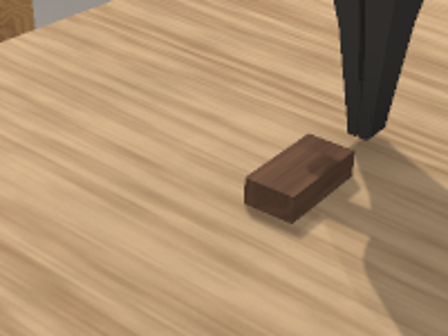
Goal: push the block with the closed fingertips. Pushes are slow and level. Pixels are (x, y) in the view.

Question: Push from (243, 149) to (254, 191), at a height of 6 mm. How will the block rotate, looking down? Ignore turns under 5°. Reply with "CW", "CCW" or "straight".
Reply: CCW
